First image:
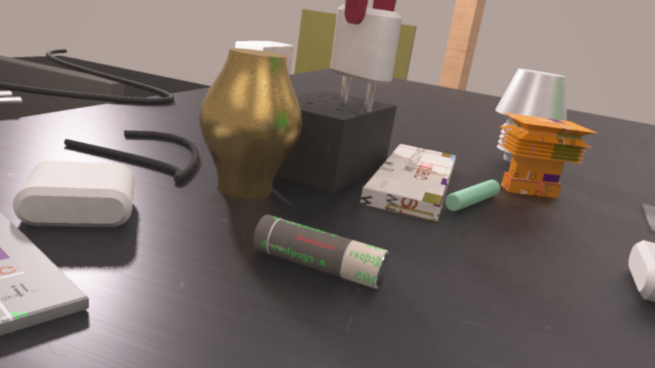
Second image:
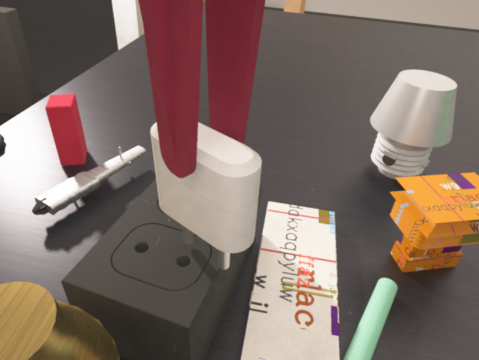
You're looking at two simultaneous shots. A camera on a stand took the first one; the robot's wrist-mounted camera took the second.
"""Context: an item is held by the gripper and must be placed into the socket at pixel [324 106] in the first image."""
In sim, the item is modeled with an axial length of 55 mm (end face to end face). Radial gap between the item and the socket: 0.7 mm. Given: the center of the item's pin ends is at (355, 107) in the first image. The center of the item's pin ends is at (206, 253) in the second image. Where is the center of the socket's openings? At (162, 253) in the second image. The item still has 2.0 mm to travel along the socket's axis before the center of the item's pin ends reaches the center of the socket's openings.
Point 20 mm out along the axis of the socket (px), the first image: (329, 71)
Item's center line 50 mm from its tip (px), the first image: (368, 17)
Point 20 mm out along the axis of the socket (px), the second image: (158, 216)
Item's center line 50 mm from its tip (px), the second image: (203, 149)
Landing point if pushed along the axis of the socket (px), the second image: (206, 256)
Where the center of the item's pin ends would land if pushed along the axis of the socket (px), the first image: (354, 111)

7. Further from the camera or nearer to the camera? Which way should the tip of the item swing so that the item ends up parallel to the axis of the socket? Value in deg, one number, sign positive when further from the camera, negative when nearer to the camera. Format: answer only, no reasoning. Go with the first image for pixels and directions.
-2

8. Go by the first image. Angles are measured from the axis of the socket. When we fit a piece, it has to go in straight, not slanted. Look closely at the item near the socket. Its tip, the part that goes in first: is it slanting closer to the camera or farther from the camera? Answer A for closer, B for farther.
B

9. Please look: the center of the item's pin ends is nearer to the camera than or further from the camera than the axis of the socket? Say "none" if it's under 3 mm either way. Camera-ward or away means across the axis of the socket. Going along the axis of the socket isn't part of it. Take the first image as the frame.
none

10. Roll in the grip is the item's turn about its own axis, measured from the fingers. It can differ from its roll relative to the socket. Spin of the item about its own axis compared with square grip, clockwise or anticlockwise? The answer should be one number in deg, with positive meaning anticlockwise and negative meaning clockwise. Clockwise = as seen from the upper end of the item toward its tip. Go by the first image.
6

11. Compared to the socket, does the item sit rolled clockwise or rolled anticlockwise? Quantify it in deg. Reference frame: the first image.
Clockwise, 20°
